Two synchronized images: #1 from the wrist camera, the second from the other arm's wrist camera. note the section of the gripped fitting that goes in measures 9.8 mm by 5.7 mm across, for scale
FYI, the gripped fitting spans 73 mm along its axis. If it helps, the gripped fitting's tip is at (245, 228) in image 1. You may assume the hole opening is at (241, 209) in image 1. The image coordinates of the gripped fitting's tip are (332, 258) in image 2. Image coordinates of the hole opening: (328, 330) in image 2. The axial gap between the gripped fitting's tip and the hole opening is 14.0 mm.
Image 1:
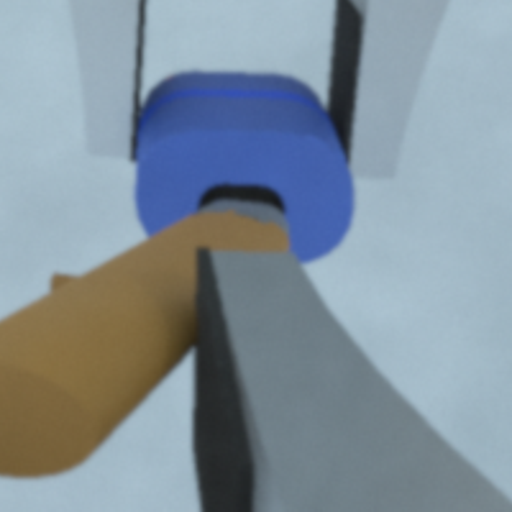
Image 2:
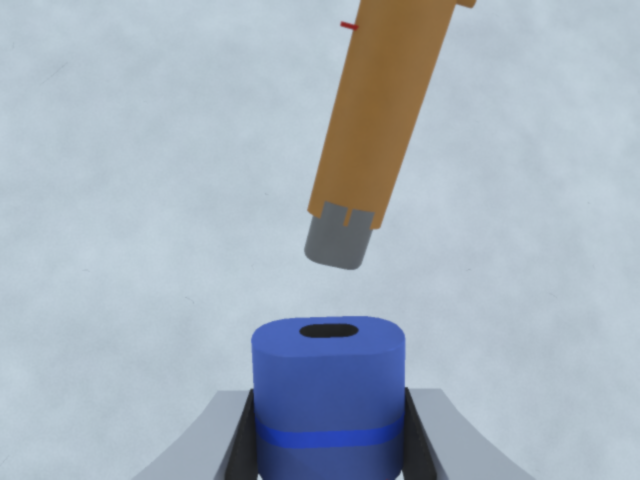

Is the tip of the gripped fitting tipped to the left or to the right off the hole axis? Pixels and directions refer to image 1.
Right
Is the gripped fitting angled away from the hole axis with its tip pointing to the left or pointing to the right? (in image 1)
Right
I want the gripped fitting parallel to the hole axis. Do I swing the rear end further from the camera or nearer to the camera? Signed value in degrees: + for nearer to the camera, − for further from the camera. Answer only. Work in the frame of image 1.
-18
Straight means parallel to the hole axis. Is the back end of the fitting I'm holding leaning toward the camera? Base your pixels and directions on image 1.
Yes.
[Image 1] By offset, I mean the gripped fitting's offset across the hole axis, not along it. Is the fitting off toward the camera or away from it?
toward
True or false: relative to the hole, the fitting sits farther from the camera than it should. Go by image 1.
False
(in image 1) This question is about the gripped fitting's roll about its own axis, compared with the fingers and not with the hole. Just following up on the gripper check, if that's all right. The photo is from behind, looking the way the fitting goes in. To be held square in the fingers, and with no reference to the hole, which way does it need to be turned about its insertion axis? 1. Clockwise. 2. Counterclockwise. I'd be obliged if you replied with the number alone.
2
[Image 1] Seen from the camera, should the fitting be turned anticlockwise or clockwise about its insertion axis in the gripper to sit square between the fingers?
Anticlockwise
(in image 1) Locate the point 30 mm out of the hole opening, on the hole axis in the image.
(260, 336)
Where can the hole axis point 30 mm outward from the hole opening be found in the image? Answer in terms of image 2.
(326, 159)
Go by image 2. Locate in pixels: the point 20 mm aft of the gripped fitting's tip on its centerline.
(367, 141)
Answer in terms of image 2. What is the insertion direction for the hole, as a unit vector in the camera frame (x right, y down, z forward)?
[0.02, 0.98, 0.19]
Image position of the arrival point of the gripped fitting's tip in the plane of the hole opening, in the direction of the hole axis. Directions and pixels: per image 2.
(333, 339)
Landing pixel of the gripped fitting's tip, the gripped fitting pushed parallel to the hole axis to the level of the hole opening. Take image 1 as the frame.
(237, 178)
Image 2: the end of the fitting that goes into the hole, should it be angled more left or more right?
right
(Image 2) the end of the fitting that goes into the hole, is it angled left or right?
left
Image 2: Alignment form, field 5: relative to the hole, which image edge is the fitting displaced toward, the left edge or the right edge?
Right edge
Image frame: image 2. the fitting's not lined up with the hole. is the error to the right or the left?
to the right
